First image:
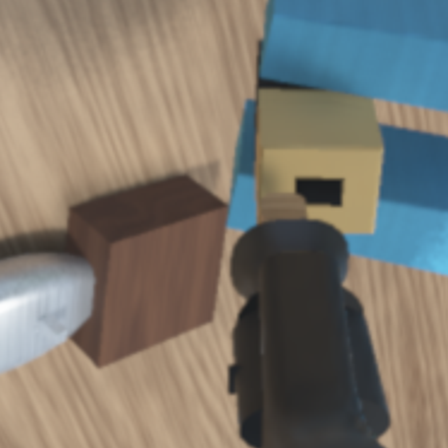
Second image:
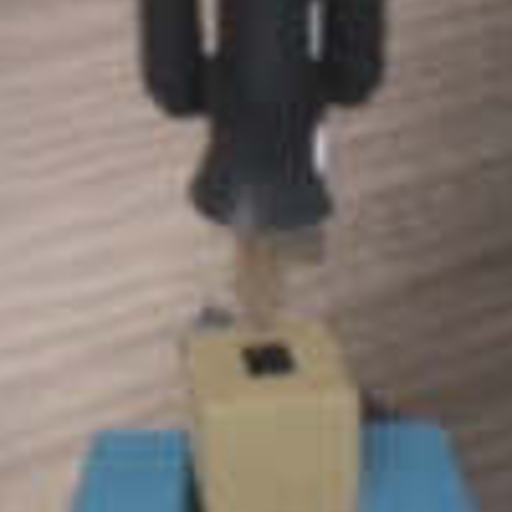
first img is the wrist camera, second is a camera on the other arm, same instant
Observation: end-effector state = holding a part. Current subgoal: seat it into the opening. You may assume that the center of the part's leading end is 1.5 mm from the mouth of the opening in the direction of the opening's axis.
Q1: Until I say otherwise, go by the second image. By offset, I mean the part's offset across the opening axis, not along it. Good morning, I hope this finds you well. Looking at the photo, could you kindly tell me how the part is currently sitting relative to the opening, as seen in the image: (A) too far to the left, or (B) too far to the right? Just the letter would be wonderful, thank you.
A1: A

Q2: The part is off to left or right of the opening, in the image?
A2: Left

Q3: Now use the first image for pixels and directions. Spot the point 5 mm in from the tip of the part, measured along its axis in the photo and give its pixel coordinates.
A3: (283, 223)

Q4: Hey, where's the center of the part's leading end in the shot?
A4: (279, 199)

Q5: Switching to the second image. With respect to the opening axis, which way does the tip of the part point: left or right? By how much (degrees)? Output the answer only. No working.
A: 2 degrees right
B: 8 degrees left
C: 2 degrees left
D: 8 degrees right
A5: C

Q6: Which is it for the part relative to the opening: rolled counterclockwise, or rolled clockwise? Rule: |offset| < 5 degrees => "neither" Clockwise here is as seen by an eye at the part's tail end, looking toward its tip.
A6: neither

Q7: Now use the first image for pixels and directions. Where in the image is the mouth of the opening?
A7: (318, 192)

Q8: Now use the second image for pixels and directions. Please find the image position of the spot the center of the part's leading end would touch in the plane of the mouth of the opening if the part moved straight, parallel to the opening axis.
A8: (257, 335)

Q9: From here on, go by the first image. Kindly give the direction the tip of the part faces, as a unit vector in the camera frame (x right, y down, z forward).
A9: [-0.11, -0.44, 0.89]

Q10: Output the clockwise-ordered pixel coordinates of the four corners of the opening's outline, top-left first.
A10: (295, 177), (344, 178), (342, 206), (293, 205)

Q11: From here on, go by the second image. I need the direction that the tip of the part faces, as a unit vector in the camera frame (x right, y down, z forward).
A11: [-0.06, 0.82, 0.57]

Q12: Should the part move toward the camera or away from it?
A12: toward

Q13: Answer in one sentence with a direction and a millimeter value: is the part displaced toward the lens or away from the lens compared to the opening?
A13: It is displaced 4.9 mm away from the lens.

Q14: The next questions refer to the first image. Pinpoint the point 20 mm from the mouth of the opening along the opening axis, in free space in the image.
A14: (330, 301)

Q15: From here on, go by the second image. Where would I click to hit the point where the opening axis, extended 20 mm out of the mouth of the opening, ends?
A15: (264, 147)

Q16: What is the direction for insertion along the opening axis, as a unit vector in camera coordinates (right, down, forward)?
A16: [-0.02, 0.85, 0.53]

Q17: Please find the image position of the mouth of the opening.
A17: (267, 359)

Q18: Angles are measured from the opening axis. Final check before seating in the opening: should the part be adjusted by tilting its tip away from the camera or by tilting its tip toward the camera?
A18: It should be adjusted by tilting its tip 3° toward the camera.

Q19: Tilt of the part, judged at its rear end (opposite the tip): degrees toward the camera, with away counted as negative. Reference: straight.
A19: 3°

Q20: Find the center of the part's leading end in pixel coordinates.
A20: (257, 321)

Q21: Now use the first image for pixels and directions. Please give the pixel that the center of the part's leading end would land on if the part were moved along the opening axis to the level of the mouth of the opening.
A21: (279, 192)
